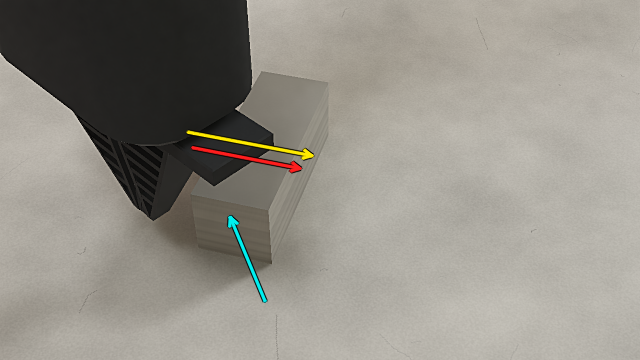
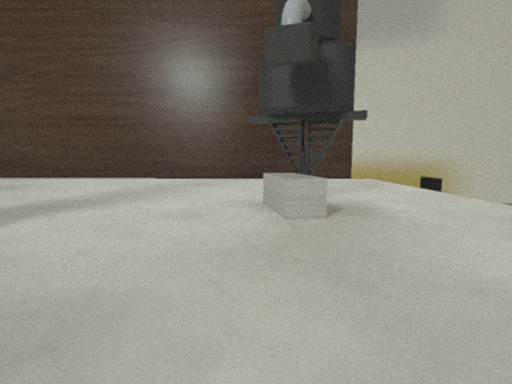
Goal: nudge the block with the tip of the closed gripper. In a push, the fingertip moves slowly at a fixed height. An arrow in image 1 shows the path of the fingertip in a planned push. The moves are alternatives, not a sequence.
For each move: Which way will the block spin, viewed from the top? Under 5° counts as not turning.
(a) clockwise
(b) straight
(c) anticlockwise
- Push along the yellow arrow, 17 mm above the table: a
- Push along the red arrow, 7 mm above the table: a
